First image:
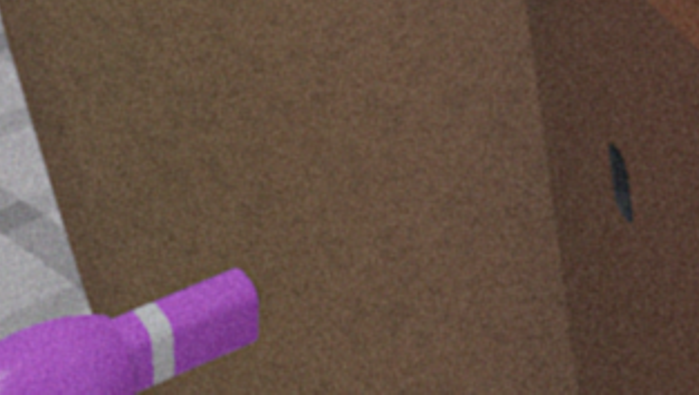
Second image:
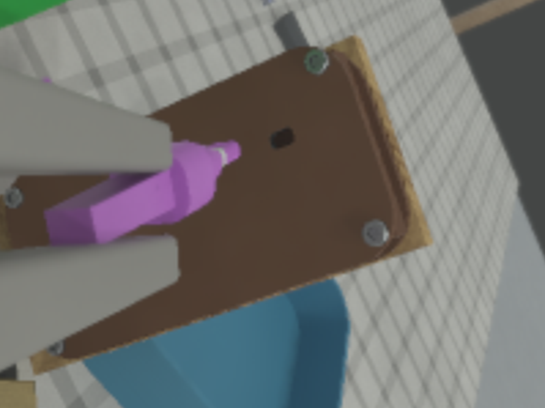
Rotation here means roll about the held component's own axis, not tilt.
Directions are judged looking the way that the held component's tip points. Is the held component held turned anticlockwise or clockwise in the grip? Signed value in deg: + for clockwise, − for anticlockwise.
0
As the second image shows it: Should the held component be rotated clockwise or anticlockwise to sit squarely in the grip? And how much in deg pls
0°
